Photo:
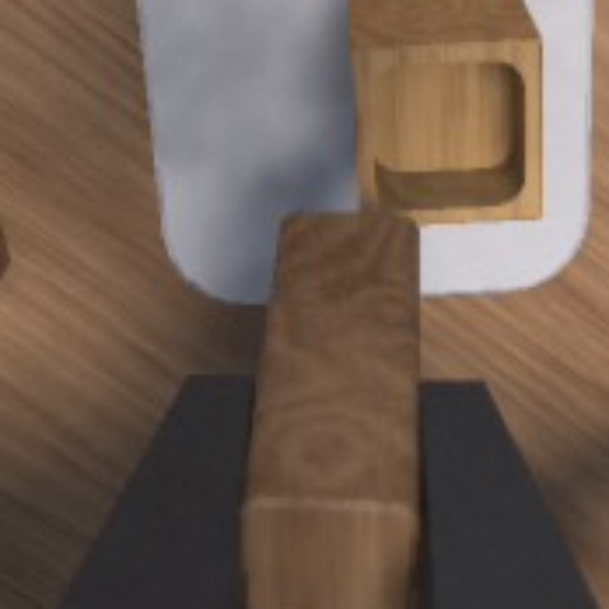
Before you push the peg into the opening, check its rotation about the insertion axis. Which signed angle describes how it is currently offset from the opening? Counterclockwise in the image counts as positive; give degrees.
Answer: -4°
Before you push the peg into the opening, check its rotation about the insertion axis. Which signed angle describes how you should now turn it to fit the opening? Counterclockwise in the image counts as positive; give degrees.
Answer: +4°
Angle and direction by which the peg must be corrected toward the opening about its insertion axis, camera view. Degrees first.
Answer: 4° counterclockwise
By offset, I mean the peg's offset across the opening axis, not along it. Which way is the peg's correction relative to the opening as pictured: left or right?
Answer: Right
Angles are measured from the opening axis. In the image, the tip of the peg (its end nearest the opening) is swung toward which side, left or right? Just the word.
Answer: right
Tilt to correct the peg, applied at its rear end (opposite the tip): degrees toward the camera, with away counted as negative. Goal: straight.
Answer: 12°
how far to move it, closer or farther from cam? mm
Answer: closer, 9.8 mm
